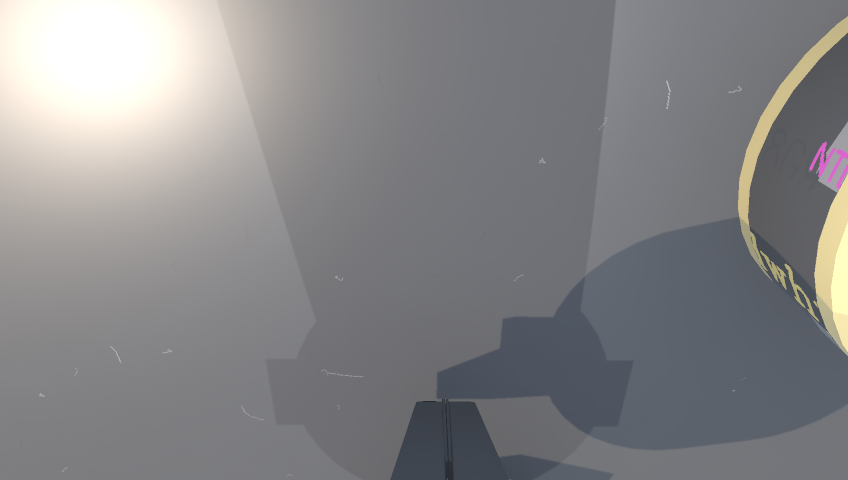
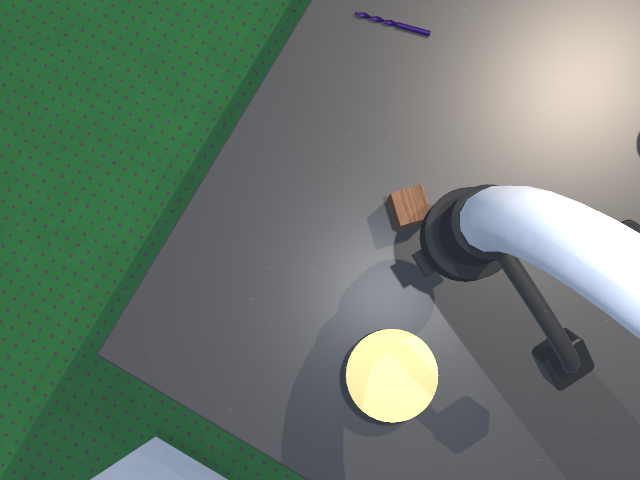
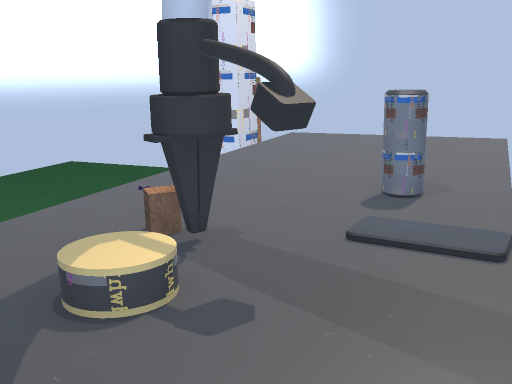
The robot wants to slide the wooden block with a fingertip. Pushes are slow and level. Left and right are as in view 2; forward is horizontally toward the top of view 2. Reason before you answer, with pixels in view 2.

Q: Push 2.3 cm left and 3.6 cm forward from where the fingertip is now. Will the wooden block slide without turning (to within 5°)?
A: Center of mass: [408, 208]
Path: [444, 250] to [420, 213]
Looking along the push, its line passes 0.9 cm right of the center of mass.
Pushing on the right turns it counterclockwise.
Answer: No.
